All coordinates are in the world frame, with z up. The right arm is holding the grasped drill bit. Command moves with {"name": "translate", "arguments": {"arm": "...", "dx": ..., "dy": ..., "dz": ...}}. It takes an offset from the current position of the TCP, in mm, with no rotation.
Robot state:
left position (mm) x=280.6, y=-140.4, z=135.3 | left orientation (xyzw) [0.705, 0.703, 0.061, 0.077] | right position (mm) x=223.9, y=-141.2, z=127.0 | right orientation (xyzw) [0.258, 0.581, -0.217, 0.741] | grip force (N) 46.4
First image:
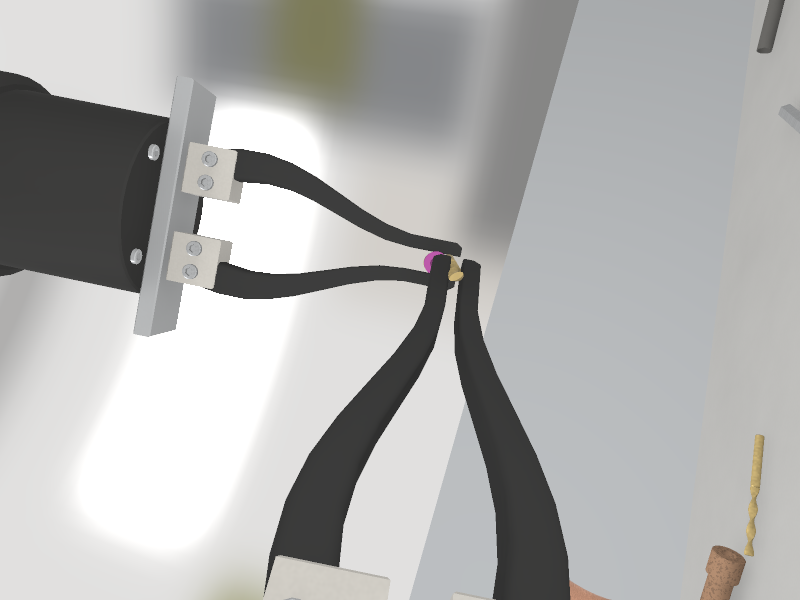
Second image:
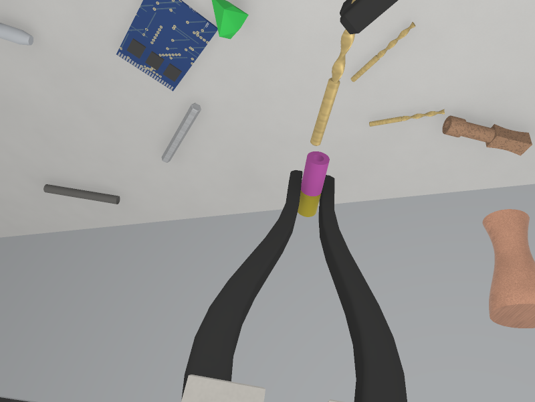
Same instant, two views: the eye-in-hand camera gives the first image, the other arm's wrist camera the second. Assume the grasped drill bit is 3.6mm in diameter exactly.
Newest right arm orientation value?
[0.258, 0.581, -0.217, 0.741]
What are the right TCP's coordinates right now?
x=223.9, y=-141.2, z=127.0
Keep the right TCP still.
{"name": "translate", "arguments": {"arm": "right", "dx": 0.0, "dy": 0.0, "dz": 0.0}}
